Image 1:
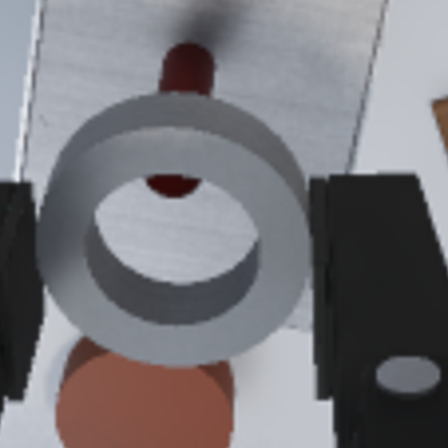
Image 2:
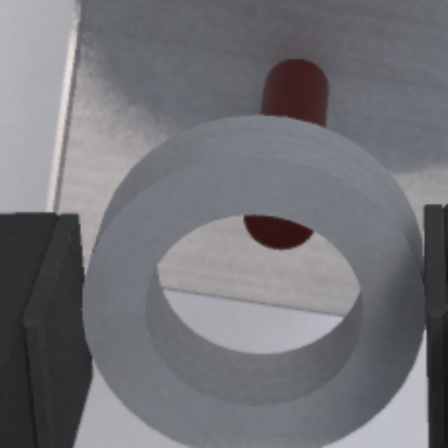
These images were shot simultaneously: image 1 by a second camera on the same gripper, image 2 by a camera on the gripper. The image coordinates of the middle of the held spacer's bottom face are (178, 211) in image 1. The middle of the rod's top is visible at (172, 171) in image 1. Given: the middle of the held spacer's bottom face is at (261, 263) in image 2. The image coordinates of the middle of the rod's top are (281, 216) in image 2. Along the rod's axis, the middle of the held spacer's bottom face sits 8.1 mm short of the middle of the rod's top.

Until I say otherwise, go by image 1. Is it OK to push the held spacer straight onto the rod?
Yes. It's lined up and straight, so guide it straight on.
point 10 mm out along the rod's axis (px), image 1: (165, 219)
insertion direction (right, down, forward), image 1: [-0.04, -0.36, 0.93]
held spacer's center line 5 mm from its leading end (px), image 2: (257, 294)
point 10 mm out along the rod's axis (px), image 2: (273, 275)
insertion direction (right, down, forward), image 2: [-0.04, -0.35, 0.93]
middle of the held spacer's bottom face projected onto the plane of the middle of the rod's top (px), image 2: (267, 215)
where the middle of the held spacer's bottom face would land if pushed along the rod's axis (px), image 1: (183, 172)
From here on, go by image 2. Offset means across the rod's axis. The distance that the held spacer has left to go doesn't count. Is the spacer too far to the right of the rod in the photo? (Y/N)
N
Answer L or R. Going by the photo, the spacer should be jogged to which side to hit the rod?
R
